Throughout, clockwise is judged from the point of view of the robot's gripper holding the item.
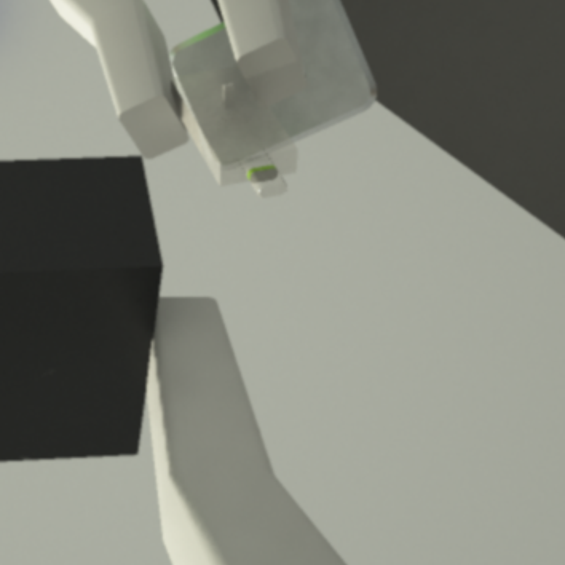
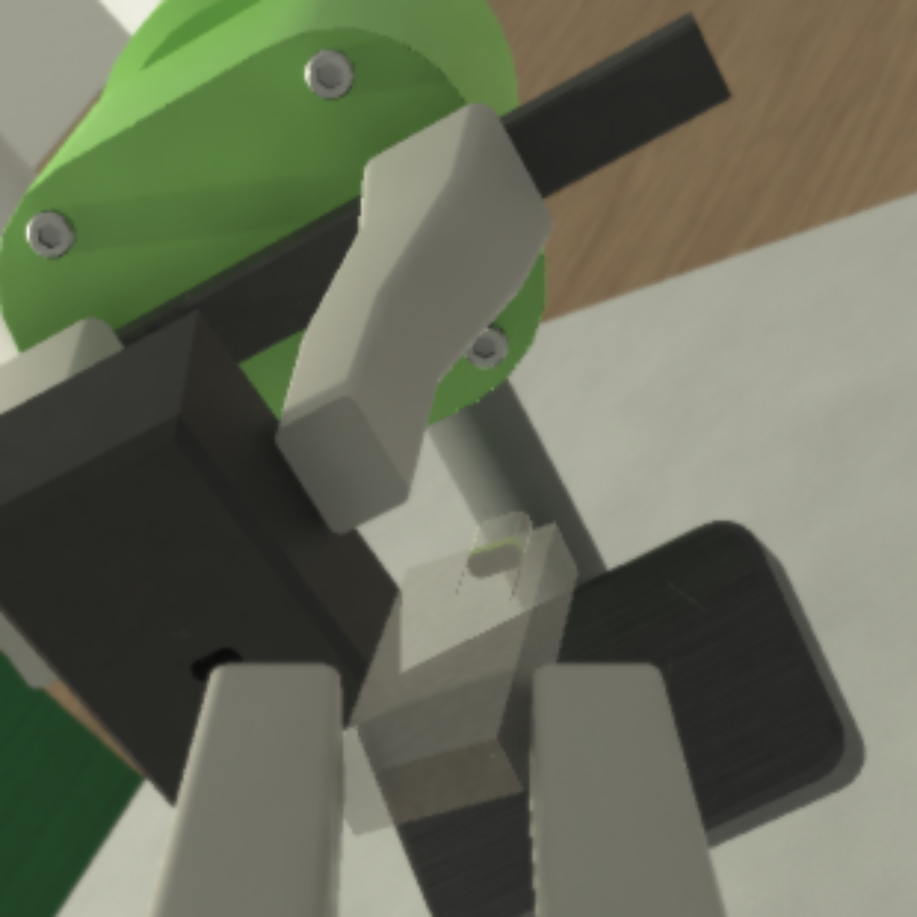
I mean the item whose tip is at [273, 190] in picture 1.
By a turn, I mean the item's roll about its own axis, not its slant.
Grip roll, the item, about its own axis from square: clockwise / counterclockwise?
counterclockwise
